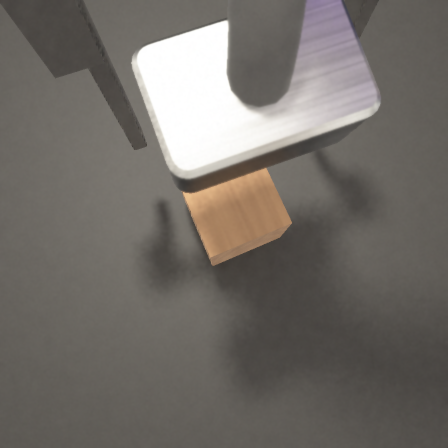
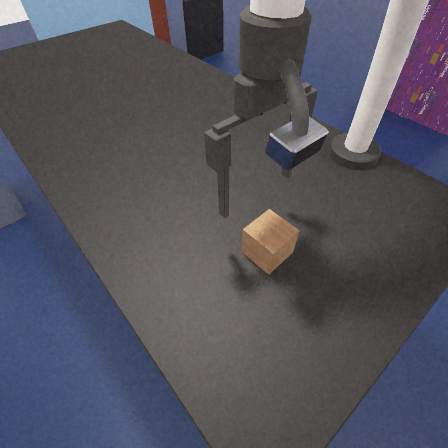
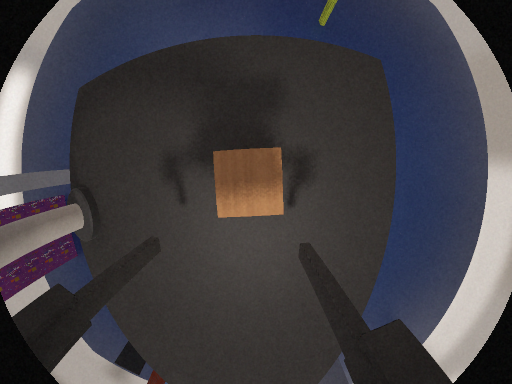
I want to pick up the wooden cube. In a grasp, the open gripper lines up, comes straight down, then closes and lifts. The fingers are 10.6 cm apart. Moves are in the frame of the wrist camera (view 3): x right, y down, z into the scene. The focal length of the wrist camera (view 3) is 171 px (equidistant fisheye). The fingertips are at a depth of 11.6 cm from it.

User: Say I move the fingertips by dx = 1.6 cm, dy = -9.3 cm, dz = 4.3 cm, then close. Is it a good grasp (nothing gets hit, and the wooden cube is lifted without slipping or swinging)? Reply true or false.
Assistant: false

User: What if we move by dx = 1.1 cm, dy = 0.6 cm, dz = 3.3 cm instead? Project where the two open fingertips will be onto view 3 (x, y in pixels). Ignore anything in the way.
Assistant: (188, 241) and (301, 244)

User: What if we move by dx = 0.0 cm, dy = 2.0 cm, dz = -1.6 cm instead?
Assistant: (153, 275) and (302, 284)
